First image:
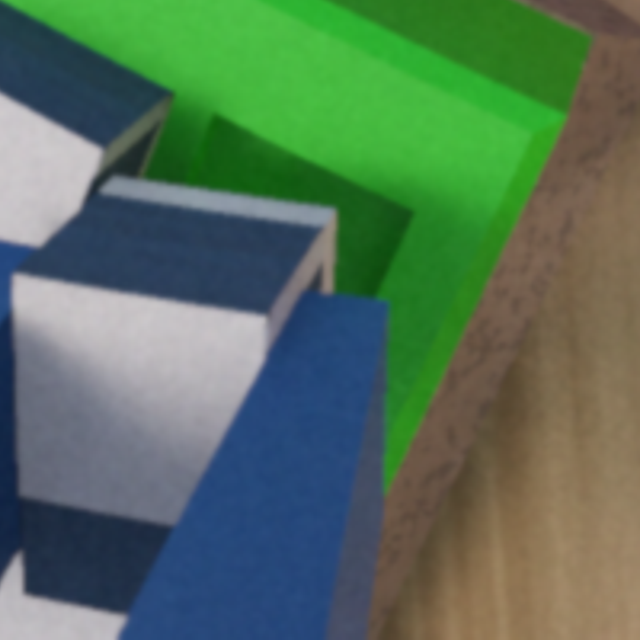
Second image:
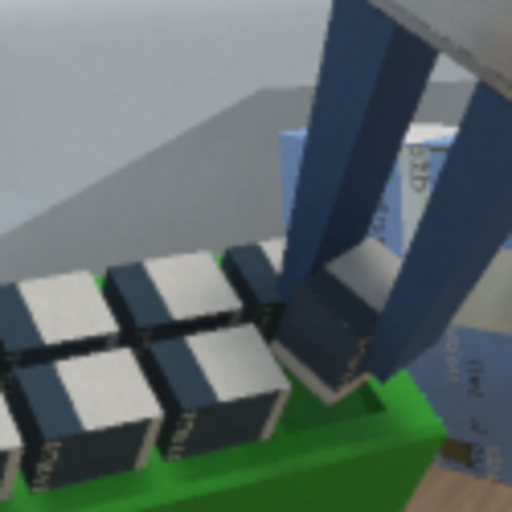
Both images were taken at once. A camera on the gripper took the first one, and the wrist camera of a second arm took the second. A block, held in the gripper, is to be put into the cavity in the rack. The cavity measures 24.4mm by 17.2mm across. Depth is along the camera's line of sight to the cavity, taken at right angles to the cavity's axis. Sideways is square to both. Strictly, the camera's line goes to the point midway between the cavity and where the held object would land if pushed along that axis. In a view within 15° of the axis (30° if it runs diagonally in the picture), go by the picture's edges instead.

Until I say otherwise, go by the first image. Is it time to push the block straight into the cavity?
Not yet. Turn the block 20° clockwise, as seen from its tail end. Then guide it straight in.
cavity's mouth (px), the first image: (256, 292)
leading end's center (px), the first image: (220, 343)
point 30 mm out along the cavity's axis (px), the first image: (143, 456)
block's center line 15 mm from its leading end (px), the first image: (161, 429)
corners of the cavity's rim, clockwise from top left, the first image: (213, 111), (415, 211), (301, 461), (109, 365)
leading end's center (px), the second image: (335, 353)
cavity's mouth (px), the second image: (317, 389)
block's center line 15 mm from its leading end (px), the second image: (358, 303)
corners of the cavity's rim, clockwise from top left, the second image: (248, 367), (345, 347), (387, 410), (287, 434)
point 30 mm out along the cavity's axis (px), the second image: (363, 290)
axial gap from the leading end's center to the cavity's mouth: 11.3 mm
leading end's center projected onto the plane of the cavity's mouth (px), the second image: (318, 388)
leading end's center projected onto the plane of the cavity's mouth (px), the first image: (257, 289)
